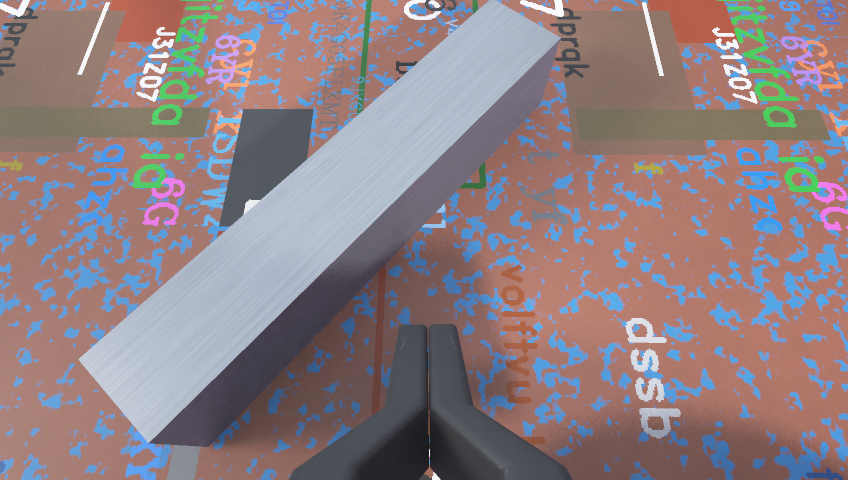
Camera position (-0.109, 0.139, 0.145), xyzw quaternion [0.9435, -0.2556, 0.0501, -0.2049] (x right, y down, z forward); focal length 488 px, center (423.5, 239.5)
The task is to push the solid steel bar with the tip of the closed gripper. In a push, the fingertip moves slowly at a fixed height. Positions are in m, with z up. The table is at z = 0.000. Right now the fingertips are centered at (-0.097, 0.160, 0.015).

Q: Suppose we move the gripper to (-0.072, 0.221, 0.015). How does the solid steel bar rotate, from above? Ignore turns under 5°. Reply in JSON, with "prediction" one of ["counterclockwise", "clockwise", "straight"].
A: {"prediction": "counterclockwise"}

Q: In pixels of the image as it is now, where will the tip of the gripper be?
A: (398, 151)

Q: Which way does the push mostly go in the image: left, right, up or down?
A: up

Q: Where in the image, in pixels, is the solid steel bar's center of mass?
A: (362, 202)

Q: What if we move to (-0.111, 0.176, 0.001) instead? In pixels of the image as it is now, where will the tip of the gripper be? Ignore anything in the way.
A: (360, 343)
